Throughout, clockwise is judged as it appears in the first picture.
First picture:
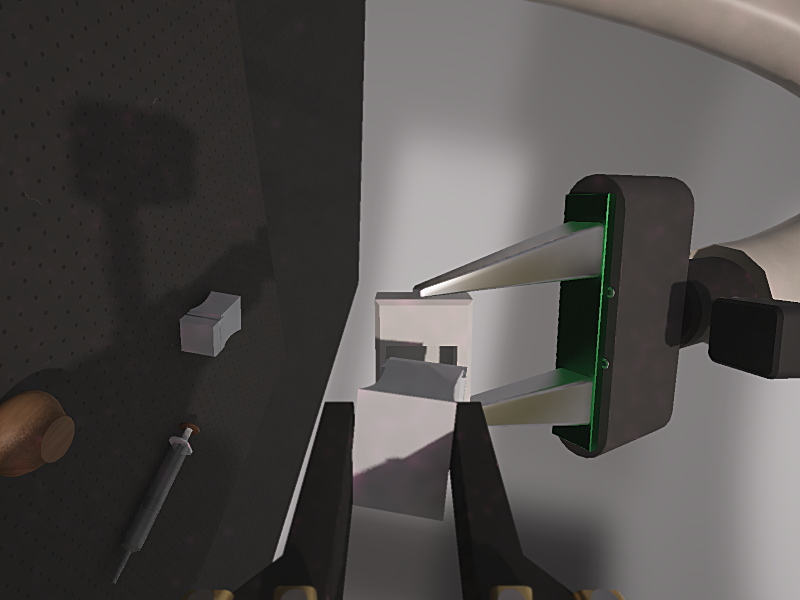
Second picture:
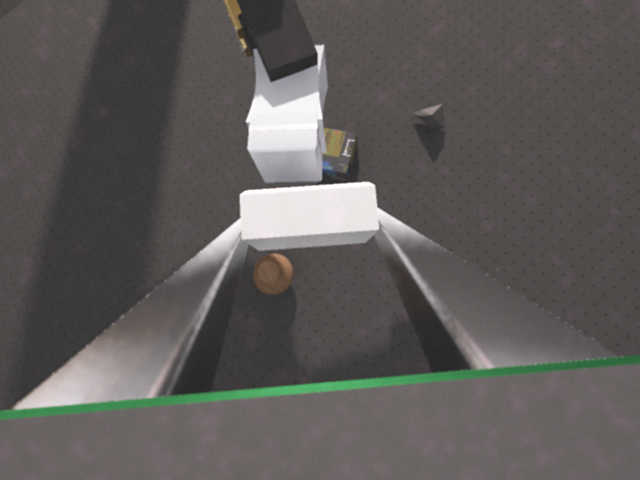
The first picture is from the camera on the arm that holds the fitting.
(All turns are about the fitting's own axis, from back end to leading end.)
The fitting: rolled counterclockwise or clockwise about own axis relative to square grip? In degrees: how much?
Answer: Clockwise, 5.6 degrees

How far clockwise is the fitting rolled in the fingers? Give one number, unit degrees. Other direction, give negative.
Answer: 5.6
